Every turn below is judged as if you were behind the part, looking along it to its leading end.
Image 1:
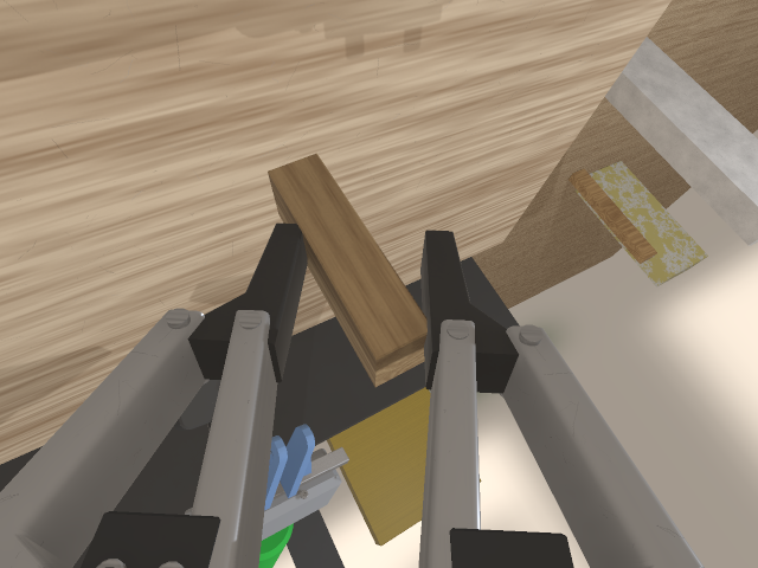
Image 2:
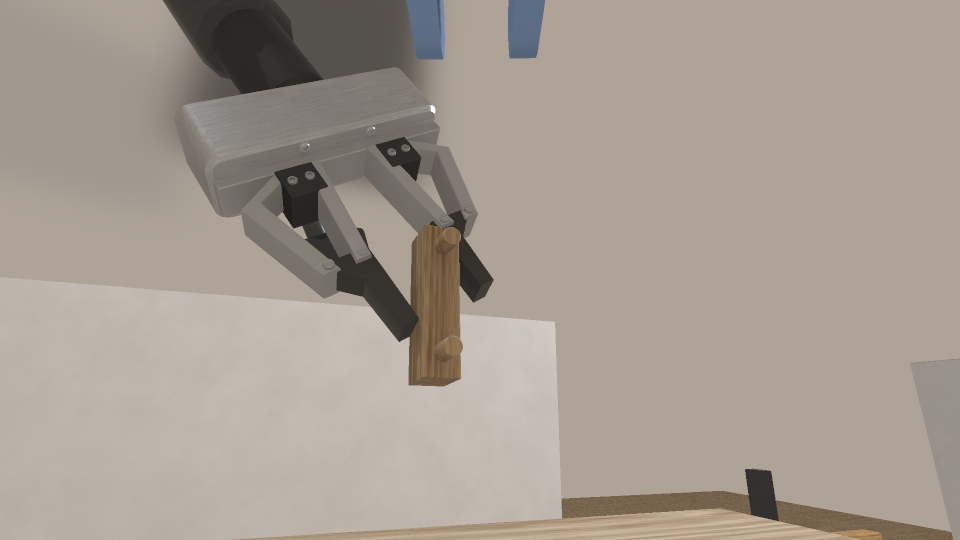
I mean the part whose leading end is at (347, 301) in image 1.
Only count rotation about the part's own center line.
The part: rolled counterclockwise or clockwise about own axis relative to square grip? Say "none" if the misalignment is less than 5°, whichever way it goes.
counterclockwise
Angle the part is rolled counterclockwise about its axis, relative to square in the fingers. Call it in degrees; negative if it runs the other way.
+31
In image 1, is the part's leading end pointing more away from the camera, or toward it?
away
